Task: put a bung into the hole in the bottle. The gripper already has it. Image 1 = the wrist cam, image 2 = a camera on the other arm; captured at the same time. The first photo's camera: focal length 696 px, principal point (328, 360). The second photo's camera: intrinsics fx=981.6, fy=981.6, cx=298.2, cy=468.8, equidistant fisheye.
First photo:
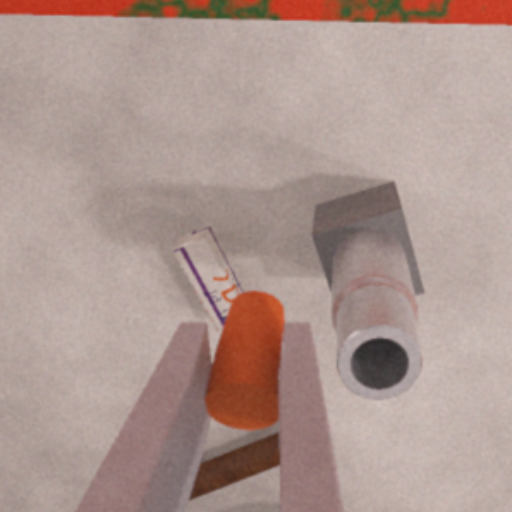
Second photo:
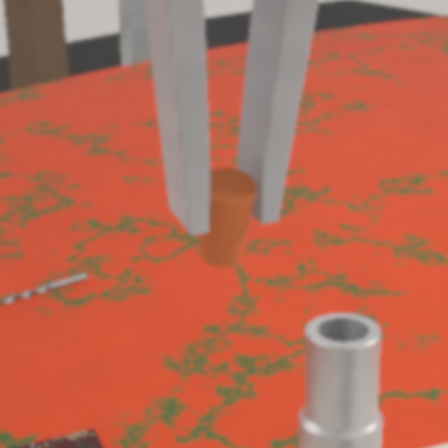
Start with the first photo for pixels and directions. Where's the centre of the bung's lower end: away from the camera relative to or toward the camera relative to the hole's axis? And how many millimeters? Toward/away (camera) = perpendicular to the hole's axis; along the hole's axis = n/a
21.6 mm toward
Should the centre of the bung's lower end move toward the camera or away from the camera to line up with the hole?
away
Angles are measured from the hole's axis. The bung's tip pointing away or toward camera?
toward
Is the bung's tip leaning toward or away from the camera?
It's leaning toward the camera.
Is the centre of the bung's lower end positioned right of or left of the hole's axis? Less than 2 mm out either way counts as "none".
left
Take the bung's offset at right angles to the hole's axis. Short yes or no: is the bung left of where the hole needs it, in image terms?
Yes
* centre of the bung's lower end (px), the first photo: (257, 310)
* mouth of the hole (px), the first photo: (379, 364)
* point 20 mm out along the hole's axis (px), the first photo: (384, 407)
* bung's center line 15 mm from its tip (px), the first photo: (249, 365)
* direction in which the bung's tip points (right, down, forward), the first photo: [0.04, -0.77, 0.64]
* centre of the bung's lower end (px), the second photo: (220, 253)
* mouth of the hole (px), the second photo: (343, 329)
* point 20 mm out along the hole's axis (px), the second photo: (345, 264)
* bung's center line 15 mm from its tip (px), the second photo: (224, 213)
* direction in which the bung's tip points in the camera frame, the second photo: [-0.14, 0.55, 0.82]
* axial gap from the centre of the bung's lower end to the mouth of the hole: 19.1 mm
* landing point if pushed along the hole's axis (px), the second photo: (222, 314)
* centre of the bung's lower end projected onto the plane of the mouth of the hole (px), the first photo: (266, 276)
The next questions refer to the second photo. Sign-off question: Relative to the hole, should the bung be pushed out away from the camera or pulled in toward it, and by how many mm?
In toward the camera, 10.0 mm
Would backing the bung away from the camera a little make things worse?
Yes
